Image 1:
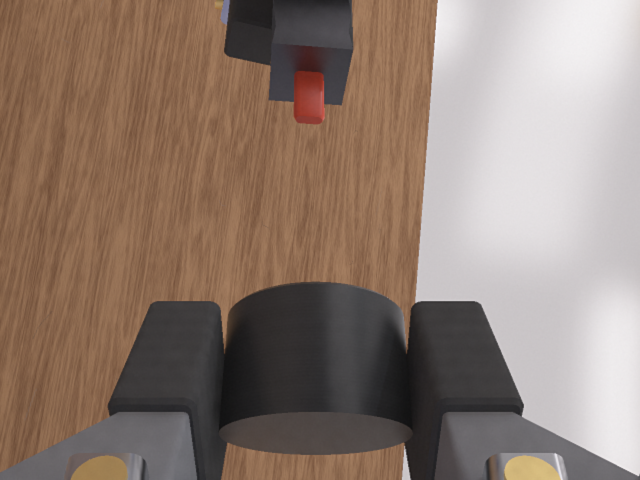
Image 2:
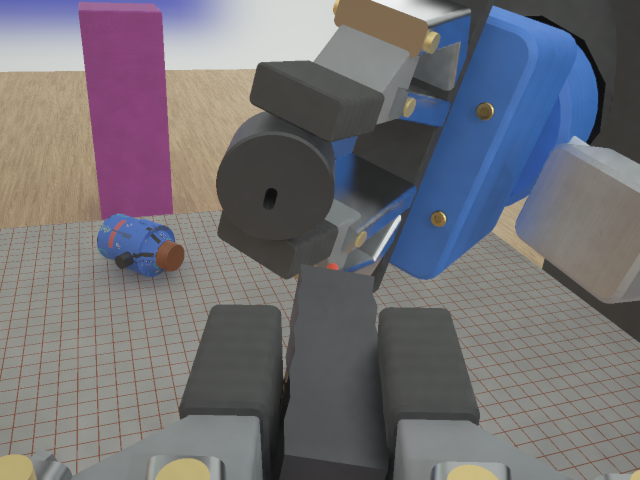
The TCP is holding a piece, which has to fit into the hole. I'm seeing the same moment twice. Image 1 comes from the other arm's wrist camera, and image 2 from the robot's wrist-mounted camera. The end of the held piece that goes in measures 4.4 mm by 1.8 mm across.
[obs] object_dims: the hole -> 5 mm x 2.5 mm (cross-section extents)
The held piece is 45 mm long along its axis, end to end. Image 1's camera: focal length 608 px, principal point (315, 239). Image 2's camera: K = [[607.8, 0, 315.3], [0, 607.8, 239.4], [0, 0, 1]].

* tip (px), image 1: (309, 120)
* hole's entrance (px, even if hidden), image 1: (299, 319)
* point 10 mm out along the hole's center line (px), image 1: (300, 256)
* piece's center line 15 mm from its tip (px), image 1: (308, 45)
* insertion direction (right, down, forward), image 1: [0.00, 0.87, -0.50]
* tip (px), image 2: (331, 272)
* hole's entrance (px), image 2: (270, 199)
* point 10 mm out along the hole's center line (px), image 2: (265, 220)
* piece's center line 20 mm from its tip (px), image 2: (330, 346)
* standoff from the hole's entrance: 25.0 mm
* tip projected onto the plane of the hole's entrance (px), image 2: (332, 210)
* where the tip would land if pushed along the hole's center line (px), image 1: (307, 278)
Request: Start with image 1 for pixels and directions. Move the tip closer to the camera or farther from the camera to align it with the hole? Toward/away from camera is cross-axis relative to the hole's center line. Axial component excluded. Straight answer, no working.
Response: farther
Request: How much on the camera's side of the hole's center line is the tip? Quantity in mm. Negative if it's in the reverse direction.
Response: 13.0
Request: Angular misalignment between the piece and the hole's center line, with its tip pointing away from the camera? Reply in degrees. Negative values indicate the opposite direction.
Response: 0.0
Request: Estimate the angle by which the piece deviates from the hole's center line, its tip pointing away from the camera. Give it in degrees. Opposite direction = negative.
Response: 0.0
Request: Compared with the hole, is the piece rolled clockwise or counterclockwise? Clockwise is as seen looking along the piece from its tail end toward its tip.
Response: counterclockwise
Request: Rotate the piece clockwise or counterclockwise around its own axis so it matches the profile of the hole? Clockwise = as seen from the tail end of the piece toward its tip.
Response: clockwise
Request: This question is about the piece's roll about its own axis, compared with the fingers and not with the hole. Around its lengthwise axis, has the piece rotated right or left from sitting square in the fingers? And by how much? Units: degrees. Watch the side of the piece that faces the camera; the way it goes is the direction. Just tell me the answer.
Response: 10.0° left
